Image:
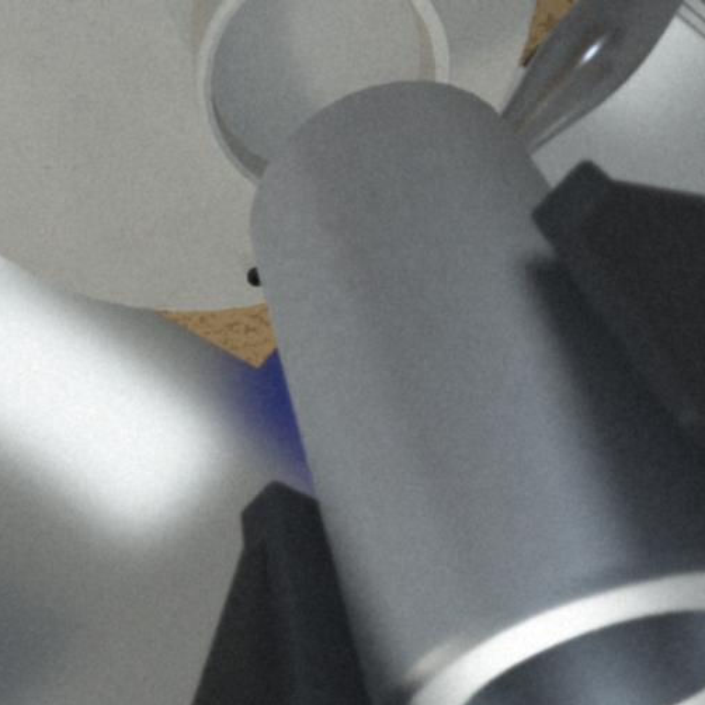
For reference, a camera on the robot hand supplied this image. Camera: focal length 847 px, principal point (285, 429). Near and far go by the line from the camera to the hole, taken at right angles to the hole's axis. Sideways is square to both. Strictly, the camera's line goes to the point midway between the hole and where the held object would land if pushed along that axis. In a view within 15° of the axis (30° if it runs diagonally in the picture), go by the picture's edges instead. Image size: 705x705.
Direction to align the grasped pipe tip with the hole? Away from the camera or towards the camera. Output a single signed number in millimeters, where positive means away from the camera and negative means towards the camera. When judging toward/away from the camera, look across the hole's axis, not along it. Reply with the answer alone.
-1.7

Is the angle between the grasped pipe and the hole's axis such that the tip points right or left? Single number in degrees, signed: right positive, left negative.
-0.5

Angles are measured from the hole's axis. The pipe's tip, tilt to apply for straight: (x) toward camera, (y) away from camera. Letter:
y

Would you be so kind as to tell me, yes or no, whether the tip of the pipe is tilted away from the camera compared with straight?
No
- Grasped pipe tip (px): (387, 215)
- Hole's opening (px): (324, 90)
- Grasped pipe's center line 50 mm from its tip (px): (548, 571)
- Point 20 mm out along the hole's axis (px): (345, 139)
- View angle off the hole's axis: 20.2°
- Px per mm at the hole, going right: 6.6
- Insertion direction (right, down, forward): [-0.11, -0.64, 0.76]
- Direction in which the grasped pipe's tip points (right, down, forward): [-0.19, -0.74, 0.64]
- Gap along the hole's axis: 41.1 mm
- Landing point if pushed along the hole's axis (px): (335, 97)
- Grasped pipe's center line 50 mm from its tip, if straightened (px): (519, 516)
